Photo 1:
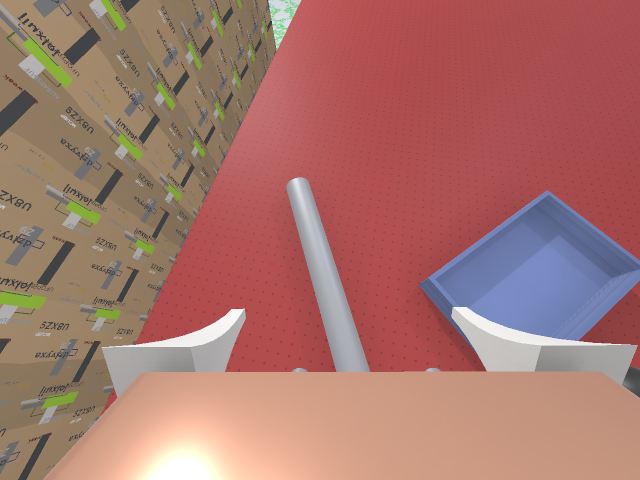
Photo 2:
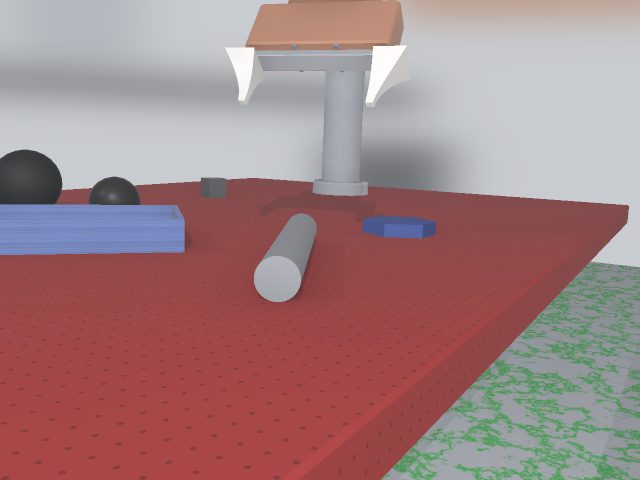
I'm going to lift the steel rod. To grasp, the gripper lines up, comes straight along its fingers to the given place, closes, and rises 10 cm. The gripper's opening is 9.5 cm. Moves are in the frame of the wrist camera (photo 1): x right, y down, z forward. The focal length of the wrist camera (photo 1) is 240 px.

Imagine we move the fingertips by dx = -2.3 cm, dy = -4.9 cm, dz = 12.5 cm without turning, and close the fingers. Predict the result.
It slips out of the fingers as they lift.

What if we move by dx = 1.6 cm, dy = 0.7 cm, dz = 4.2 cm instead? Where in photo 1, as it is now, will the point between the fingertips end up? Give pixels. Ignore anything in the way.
(365, 303)

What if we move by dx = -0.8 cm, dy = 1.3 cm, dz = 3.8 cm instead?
(327, 315)

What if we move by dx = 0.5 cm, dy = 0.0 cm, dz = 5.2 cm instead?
(345, 289)

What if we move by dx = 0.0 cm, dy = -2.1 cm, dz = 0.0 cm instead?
(347, 265)
